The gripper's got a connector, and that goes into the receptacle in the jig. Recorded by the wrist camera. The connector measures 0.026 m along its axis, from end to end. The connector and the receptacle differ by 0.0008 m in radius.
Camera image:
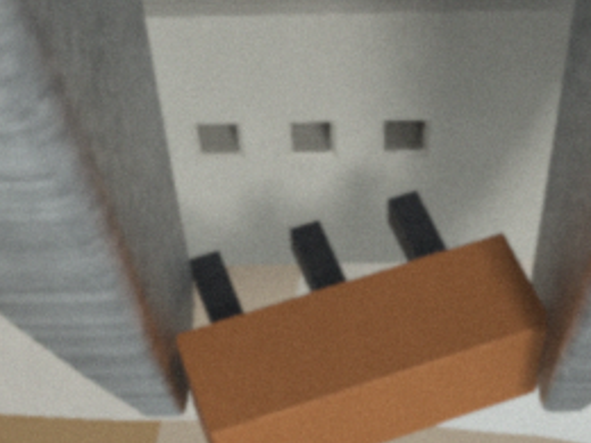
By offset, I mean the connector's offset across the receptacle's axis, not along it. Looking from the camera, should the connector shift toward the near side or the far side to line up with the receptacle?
Far side
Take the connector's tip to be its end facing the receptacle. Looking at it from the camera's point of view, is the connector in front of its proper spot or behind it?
front
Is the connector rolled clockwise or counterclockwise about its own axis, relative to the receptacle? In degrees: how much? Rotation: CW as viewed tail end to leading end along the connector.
0°
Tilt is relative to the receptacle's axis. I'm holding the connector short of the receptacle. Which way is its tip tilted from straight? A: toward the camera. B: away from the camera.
B
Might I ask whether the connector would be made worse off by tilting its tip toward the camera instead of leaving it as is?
No
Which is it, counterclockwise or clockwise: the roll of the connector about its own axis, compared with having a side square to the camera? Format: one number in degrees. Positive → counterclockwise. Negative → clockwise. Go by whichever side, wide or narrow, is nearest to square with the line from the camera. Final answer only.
-13
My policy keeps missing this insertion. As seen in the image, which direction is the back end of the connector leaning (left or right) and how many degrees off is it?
Right, 20 degrees
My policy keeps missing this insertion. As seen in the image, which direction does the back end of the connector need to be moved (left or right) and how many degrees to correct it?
Left, 20 degrees
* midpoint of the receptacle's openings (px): (311, 141)
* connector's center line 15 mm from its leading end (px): (350, 335)
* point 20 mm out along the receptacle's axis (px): (309, 266)
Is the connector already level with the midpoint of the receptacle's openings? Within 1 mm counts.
no
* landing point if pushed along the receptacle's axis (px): (307, 99)
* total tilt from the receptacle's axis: 20°
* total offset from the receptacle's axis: 6.9 mm
